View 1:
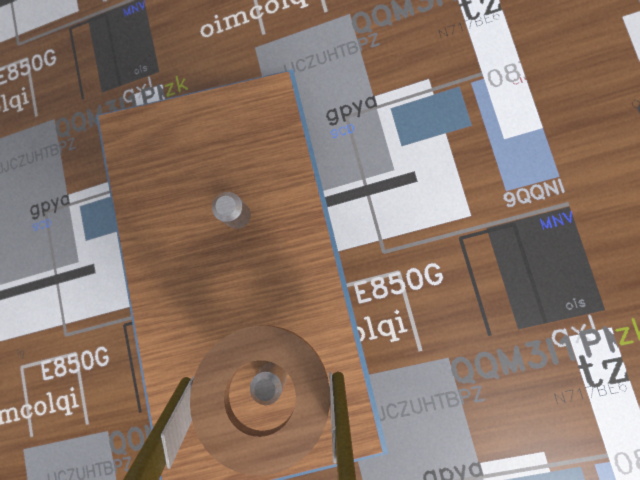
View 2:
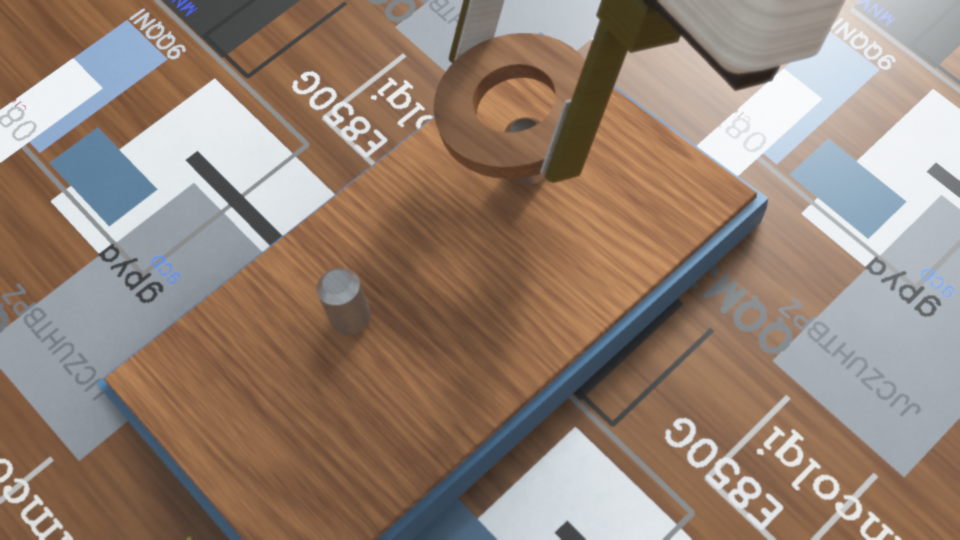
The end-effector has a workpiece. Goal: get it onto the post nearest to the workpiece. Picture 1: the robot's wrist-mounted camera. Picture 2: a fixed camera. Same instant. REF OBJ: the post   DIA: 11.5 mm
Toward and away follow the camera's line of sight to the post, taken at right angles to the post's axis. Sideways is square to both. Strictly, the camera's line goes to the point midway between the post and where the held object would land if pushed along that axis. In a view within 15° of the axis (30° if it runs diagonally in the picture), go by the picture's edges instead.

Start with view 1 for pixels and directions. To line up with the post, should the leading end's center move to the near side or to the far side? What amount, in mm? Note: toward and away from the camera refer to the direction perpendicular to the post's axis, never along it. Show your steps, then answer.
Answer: View 1: leading end at [263, 393], post at [264, 390]
View 2: leading end at [517, 111], post at [524, 129]
Let g be the gap along the axis, d the offset away from view 1's camera, and s the offset to the right in view 1
s ≈ 0.0 mm
In view 1 it looks 1.2 mm out along the axis: 0.3 g + 0.95 d = 1.2
In view 2 it looks 4.9 mm out along the axis: 0.61 g - 0.07 d + 0.79 s = 4.9
Solving: g = 7.9 mm, d = -1.2 mm
Final answer: 1.2 mm to the far side

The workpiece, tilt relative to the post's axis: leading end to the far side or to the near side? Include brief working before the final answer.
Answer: If it were straight, the workpiece would be seen about 18° from end-on
It's seen about 15° from end-on
Its tail end leans 18 - 15 = 3° to the near side, so its leading end points to the far side
Final answer: Far side

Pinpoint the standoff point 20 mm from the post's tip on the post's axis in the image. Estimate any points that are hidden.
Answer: [254, 409]

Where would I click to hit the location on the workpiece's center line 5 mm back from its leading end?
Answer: [260, 397]

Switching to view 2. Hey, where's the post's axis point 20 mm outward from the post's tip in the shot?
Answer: [518, 82]

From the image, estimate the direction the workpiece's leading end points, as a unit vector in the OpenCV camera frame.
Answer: [0.17, 0.48, 0.86]

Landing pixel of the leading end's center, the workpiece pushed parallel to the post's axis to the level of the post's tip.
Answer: [519, 129]

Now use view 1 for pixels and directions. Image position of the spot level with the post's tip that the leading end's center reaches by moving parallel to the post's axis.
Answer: [266, 386]

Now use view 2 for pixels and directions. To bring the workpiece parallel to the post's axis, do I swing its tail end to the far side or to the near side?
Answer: Far side
